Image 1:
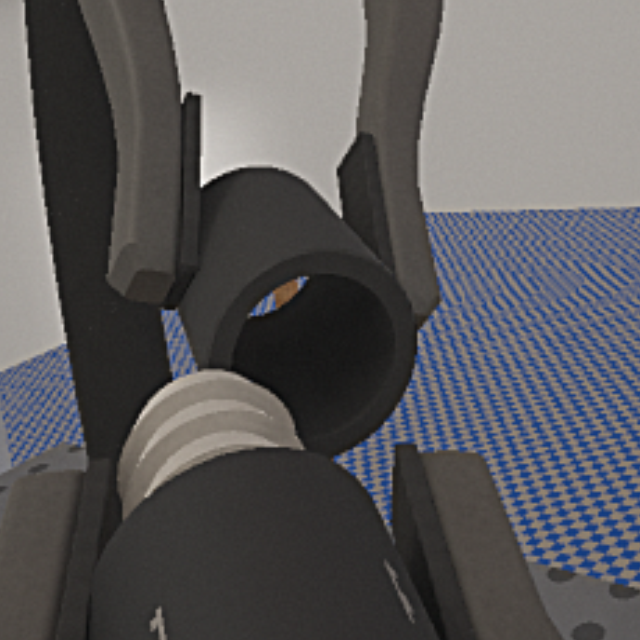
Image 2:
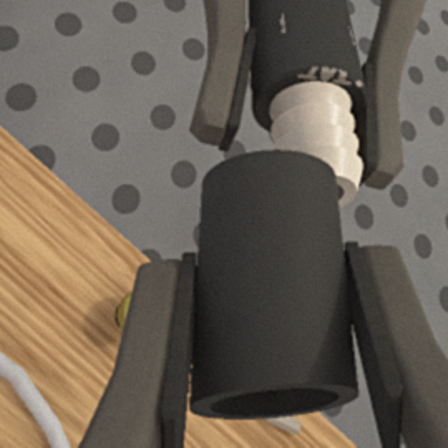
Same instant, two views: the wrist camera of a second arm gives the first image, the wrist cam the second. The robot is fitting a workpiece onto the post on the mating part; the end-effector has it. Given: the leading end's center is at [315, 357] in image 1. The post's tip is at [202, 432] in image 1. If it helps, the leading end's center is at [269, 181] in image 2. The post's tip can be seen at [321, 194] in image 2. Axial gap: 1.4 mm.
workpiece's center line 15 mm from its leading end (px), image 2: [272, 287]

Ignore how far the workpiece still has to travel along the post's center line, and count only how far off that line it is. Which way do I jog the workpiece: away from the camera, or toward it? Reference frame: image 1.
away

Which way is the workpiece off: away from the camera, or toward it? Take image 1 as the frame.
toward
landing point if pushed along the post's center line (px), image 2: [269, 172]
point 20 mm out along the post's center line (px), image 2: [338, 327]
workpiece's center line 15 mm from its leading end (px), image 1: [277, 294]
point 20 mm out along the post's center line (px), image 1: [172, 318]
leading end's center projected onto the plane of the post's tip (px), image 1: [319, 366]

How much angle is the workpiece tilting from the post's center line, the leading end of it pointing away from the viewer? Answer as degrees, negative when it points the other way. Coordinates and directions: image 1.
-5

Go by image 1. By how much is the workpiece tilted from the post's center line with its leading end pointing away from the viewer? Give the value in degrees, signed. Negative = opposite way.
-5

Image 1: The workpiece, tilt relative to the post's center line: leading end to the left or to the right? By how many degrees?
2° right
